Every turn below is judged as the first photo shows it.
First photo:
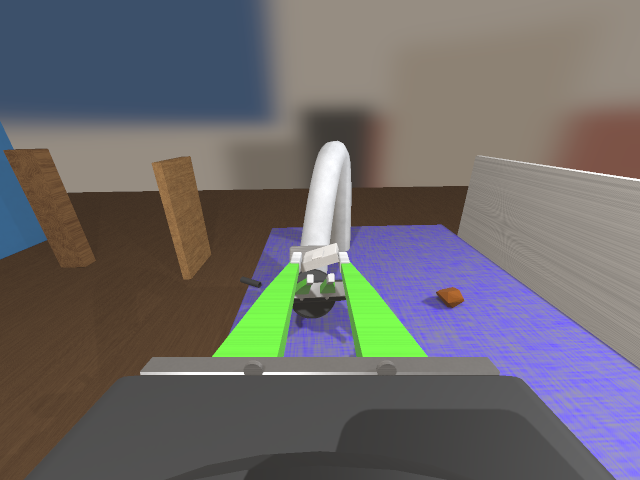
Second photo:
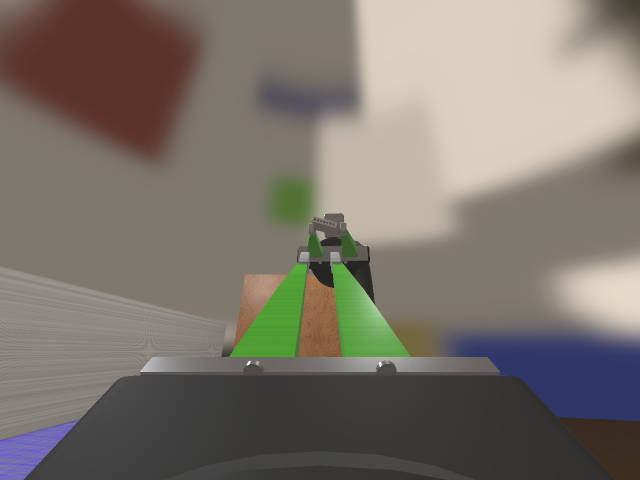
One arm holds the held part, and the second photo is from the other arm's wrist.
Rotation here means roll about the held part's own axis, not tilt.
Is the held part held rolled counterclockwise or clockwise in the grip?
Counterclockwise

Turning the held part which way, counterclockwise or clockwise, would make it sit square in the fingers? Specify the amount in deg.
Clockwise, 19.6°

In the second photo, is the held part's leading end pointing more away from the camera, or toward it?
Toward
